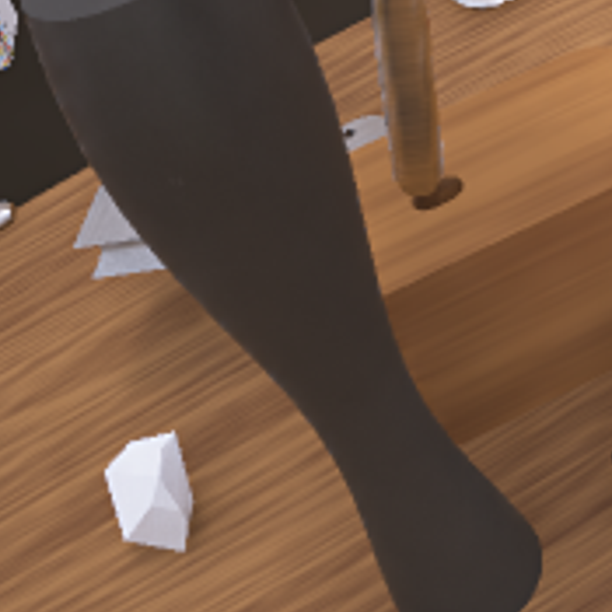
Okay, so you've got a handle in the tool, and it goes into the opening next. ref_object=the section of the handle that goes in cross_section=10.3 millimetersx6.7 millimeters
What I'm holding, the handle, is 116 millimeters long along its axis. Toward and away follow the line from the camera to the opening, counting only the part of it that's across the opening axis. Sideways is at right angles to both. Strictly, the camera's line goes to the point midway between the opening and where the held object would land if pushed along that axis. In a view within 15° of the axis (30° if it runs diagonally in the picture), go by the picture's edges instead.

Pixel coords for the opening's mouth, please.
(437, 193)
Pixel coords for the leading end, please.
(420, 189)
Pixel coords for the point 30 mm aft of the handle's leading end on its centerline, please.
(405, 60)
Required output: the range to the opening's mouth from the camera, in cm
25.6 cm
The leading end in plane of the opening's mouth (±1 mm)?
No
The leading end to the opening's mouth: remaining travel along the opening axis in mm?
5.7 mm
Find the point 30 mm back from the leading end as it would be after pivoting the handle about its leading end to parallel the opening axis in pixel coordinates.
(371, 69)
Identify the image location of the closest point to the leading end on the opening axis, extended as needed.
(428, 172)
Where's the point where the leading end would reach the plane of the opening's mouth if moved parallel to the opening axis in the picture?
(429, 210)
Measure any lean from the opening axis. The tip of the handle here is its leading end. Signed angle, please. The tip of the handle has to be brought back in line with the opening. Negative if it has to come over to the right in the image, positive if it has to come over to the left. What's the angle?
-12°
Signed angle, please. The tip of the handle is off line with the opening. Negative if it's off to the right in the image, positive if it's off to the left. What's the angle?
12°
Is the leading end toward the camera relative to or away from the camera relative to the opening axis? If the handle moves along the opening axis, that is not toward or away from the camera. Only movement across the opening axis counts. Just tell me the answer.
Toward
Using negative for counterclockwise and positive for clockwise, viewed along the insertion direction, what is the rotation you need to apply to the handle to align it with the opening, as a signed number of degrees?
-12°
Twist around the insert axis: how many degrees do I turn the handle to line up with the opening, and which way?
12°, counterclockwise
